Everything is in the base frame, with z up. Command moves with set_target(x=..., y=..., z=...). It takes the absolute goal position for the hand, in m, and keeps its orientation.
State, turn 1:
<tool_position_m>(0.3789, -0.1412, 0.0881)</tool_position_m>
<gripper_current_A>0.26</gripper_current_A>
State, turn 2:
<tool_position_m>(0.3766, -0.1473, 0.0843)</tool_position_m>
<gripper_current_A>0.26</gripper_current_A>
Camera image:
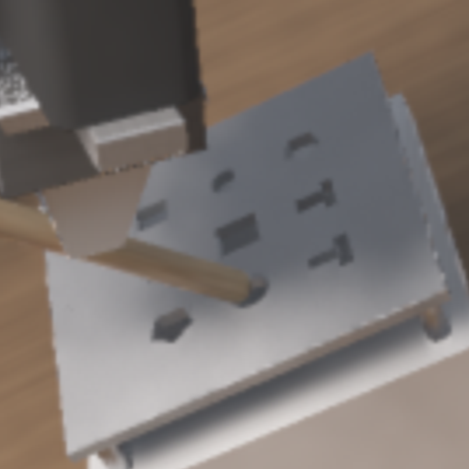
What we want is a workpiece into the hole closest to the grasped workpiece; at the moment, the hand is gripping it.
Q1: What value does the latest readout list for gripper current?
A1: 0.26 A
